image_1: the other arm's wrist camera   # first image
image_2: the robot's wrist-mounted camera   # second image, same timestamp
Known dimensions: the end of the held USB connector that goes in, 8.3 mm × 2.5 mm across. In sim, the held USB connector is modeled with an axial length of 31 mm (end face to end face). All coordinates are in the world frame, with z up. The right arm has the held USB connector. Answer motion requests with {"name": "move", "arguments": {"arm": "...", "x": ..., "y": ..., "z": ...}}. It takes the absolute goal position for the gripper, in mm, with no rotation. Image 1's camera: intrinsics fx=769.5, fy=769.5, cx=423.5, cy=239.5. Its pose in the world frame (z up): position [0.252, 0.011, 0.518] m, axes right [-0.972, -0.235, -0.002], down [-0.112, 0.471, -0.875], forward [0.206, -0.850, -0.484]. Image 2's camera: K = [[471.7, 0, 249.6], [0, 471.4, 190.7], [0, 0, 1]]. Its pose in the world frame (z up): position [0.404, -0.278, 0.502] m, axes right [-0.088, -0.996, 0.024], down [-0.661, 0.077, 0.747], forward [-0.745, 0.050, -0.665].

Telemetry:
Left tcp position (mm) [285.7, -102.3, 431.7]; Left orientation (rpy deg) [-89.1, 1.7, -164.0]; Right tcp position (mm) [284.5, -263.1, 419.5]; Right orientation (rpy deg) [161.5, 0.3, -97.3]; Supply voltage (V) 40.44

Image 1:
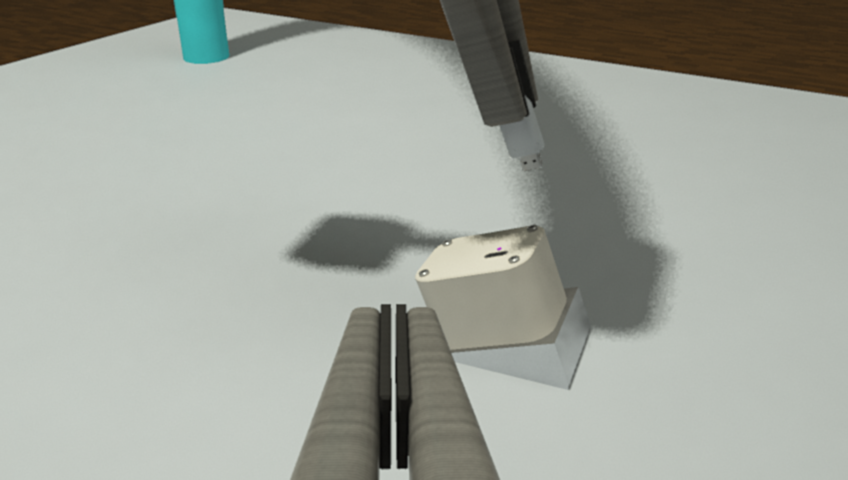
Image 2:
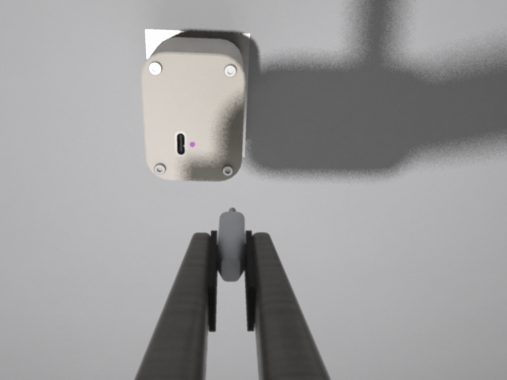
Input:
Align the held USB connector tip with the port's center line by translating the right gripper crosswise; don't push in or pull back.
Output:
{"name": "move", "arguments": {"arm": "right", "x": 303.5, "y": -246.0, "z": 413.1}}
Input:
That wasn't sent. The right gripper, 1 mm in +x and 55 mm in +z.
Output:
{"name": "move", "arguments": {"arm": "right", "x": 285.5, "y": -263.1, "z": 474.5}}
